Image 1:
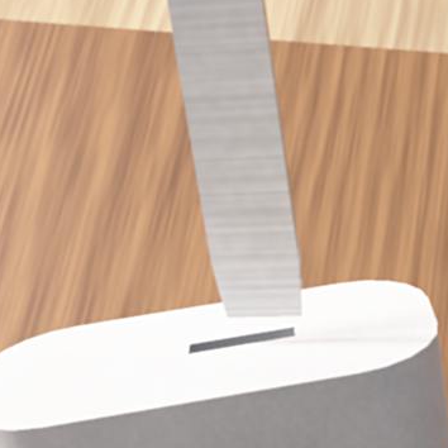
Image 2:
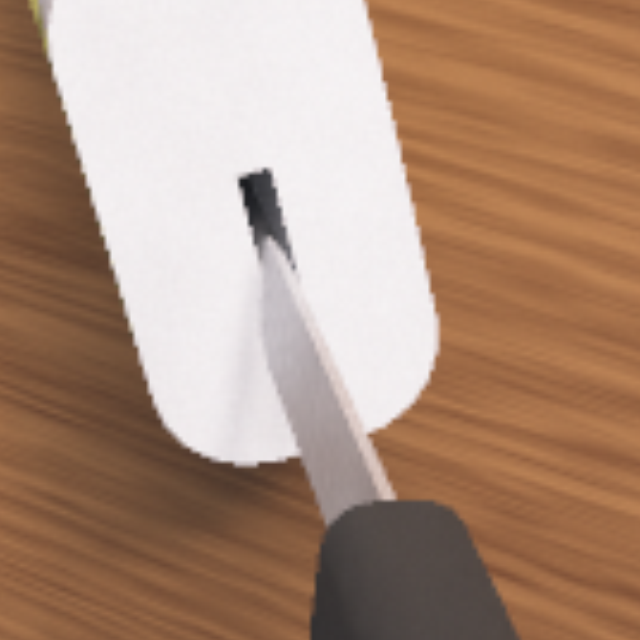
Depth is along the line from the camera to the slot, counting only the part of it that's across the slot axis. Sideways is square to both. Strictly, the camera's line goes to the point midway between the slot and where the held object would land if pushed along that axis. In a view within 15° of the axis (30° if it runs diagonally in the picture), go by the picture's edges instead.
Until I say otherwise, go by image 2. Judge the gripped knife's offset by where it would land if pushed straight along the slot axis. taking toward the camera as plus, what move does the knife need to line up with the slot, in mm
+3.3 mm
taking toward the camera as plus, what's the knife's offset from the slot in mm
-3.3 mm
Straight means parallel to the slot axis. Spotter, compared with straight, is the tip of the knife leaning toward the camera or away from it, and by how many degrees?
Toward the camera, 2°
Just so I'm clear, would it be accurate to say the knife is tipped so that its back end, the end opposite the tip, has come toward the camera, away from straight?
No
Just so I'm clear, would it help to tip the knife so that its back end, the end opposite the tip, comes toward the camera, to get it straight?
Yes
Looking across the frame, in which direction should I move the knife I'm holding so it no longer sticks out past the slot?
To the right.
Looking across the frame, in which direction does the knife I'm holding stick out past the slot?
To the left.
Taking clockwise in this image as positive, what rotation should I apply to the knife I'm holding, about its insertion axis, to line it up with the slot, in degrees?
-18°
